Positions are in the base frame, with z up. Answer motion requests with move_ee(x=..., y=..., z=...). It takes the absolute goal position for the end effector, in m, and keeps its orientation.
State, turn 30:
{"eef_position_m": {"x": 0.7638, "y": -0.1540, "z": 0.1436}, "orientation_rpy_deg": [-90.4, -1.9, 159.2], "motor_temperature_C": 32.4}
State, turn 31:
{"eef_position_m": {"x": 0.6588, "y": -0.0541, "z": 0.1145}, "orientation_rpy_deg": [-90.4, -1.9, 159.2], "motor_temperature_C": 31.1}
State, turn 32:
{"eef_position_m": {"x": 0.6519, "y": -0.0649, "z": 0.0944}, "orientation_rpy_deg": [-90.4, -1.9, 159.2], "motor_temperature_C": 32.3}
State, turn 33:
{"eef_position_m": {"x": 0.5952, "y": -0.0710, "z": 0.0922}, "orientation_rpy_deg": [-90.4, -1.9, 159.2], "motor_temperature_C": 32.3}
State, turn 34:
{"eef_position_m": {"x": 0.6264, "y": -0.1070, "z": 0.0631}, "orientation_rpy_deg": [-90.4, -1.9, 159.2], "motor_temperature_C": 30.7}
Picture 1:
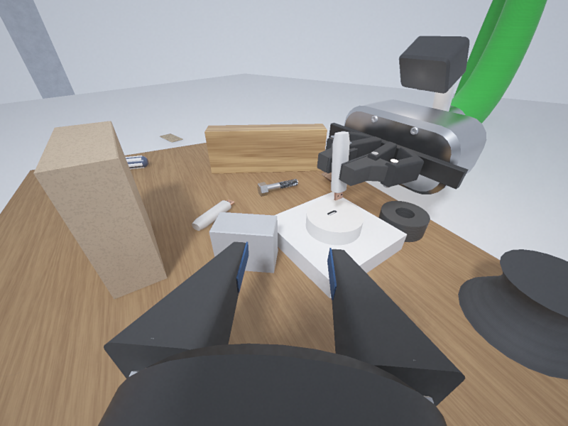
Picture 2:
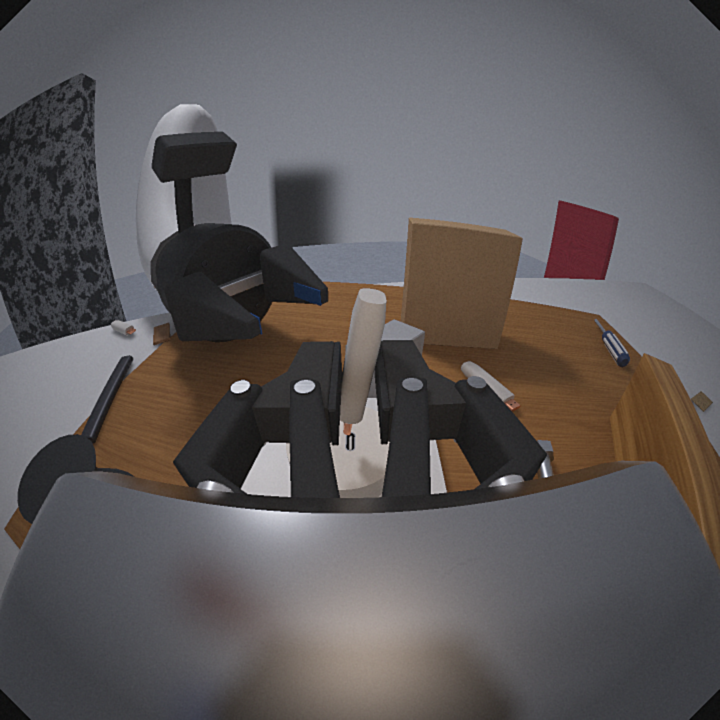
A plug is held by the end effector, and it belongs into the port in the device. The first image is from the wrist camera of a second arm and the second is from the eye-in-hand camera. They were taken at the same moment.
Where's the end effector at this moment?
{"x": 0.6264, "y": -0.1070, "z": 0.0631}
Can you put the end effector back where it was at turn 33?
move_ee(x=0.5952, y=-0.0710, z=0.0922)
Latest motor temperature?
30.7 C
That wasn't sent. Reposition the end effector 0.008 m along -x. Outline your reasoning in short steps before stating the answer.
Now at {"x": 0.6264, "y": -0.1070, "z": 0.0631}
Move by {"x": -0.0080, "y": 0.0000, "z": 0.0000}
x: 0.6264 - 0.0080 = 0.6184
y: -0.1070 + 0.0000 = -0.1070
z: 0.0631 + 0.0000 = 0.0631
Answer: move_ee(x=0.6184, y=-0.1070, z=0.0631)
